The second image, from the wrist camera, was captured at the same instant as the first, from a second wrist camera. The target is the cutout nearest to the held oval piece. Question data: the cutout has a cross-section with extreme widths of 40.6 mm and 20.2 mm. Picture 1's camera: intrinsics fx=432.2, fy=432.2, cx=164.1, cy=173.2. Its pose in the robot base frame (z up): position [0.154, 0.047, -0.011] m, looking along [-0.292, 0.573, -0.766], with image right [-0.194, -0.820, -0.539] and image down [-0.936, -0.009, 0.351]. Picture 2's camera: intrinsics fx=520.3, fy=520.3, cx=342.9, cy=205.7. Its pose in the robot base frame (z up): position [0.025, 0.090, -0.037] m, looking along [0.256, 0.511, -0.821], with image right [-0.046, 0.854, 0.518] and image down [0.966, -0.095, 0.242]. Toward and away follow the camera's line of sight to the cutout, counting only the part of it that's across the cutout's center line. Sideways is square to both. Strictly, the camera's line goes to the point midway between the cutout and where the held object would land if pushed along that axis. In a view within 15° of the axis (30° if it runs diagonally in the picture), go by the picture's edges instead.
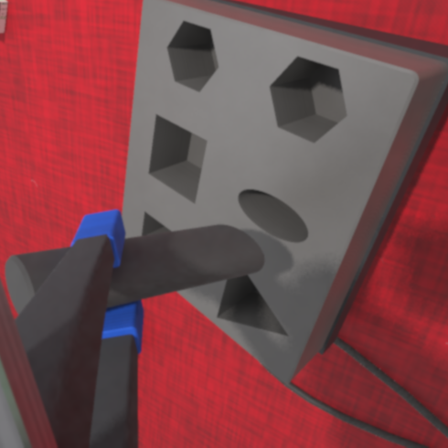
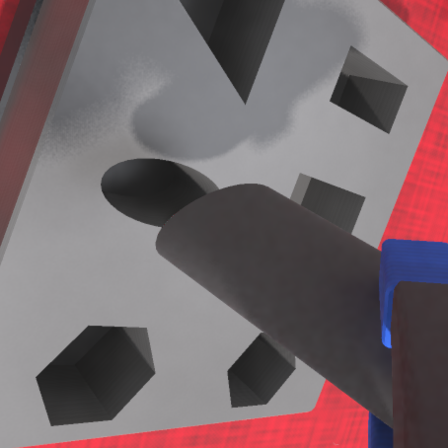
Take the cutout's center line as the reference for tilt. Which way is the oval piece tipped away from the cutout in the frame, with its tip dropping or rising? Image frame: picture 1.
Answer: dropping

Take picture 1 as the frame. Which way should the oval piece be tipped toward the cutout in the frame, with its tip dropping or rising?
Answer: rising

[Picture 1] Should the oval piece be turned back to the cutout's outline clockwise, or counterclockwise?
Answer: clockwise

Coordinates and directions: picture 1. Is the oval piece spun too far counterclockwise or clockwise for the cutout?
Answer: Counterclockwise

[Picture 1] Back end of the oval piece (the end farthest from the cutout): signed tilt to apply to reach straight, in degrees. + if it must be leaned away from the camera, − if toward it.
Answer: -4°

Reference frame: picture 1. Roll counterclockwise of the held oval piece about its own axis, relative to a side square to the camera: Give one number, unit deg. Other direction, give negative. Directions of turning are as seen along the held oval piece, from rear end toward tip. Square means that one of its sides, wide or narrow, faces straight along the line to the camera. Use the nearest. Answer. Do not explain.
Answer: -22

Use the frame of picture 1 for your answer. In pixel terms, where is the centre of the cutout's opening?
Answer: [271, 215]

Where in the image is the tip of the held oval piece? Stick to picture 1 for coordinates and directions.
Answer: [233, 247]

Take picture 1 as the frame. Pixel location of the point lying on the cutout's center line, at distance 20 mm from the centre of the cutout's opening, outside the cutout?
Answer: [246, 229]

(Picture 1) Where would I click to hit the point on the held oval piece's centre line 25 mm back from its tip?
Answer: [186, 256]

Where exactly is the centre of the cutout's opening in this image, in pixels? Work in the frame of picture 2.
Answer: [168, 195]

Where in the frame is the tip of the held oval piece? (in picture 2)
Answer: [219, 218]

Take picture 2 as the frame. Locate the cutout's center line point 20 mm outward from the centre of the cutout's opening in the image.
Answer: [201, 215]

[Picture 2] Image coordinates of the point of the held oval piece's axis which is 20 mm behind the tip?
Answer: [277, 256]

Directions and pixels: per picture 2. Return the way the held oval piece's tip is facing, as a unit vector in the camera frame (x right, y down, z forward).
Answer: [-0.79, -0.43, 0.45]

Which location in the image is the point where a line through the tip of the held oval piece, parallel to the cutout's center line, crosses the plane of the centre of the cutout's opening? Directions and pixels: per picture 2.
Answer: [161, 183]

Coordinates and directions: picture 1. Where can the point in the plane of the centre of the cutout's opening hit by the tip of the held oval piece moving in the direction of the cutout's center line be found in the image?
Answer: [275, 223]
